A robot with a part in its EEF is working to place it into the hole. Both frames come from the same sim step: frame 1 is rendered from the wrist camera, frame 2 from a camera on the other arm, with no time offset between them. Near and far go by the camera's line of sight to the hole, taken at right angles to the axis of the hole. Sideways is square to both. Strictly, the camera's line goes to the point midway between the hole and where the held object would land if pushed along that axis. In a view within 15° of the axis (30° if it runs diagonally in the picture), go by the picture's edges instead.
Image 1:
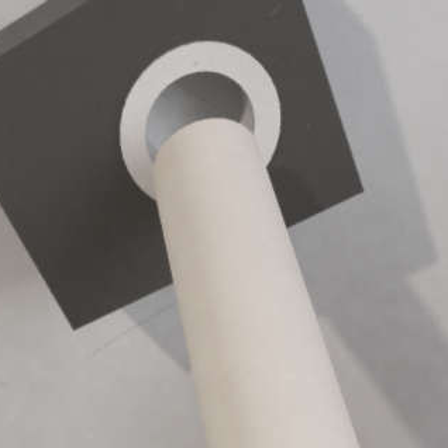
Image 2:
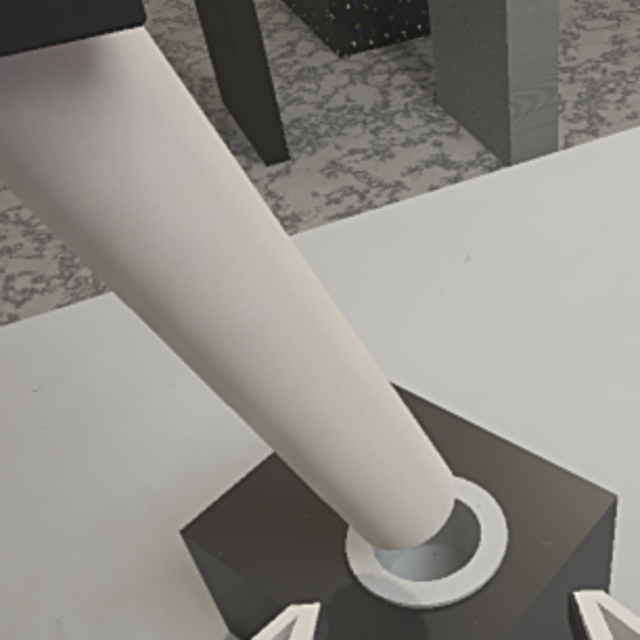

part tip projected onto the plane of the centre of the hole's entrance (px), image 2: [410, 542]

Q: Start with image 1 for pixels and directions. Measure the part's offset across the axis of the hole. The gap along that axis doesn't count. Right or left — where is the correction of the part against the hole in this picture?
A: Right

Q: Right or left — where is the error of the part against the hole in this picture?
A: Left
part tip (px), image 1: [205, 168]
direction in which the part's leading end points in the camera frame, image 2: [0.30, 0.51, 0.80]
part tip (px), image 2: [402, 499]

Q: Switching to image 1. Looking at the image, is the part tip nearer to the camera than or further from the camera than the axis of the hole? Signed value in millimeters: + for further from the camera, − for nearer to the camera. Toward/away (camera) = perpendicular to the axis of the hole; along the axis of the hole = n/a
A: 4

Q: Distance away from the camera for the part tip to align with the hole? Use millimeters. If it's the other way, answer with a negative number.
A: -4
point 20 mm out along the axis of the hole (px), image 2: [416, 478]

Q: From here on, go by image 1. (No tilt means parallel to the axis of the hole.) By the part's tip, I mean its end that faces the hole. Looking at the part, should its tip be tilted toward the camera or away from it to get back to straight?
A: away
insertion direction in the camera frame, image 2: [0.07, 0.71, 0.71]
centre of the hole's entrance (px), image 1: [199, 130]
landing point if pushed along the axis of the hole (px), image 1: [198, 148]
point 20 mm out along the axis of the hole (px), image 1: [208, 156]
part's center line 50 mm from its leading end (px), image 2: [294, 370]
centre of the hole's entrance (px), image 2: [426, 535]
